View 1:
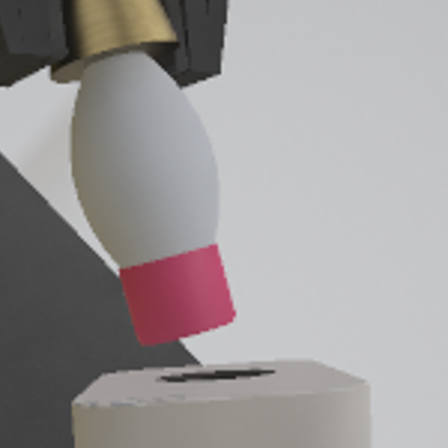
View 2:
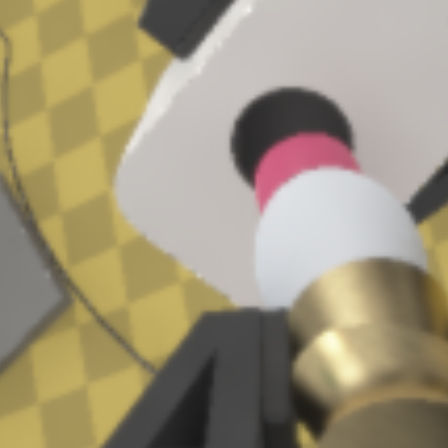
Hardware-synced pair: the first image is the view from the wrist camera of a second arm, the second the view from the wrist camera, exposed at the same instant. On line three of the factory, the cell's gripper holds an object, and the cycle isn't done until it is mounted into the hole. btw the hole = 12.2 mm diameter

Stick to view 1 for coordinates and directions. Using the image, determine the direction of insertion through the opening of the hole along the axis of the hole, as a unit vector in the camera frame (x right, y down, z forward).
[0.07, 0.99, 0.11]

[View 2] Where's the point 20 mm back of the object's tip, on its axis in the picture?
(344,273)

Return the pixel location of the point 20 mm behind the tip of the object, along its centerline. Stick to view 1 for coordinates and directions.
(139,153)

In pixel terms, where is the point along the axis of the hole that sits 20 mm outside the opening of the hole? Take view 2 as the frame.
(283,219)

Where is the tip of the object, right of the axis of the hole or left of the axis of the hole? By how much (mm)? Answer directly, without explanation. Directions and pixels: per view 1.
2.6 mm left

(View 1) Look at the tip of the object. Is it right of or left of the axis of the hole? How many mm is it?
2.6 mm left

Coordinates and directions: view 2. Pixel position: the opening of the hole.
(292,145)

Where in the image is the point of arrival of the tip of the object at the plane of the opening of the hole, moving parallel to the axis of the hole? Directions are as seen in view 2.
(308,164)

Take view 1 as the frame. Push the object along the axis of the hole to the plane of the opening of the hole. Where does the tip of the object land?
(191,376)

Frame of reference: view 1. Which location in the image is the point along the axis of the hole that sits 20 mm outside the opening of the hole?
(203,190)

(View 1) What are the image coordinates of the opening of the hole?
(215,375)

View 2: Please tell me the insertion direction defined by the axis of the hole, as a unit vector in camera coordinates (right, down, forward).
[0.00, -0.33, 0.94]

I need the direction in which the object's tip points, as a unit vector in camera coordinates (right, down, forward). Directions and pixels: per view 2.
[-0.20, -0.38, 0.90]

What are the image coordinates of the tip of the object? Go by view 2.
(307,180)

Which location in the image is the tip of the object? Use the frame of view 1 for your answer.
(188,331)

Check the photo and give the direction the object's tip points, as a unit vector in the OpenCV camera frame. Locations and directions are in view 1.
[0.26, 0.95, 0.19]

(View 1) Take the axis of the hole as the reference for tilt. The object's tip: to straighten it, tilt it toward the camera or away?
Toward, by 5°.

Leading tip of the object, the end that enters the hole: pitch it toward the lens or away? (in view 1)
Toward the lens

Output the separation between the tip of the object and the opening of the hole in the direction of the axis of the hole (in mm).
4.9

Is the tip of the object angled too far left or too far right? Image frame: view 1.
Too far right

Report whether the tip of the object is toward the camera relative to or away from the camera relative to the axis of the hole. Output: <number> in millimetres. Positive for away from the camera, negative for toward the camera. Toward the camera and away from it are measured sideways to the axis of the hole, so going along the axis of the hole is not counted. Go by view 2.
1.9

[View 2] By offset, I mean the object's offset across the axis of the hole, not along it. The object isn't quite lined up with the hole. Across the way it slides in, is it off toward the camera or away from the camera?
away
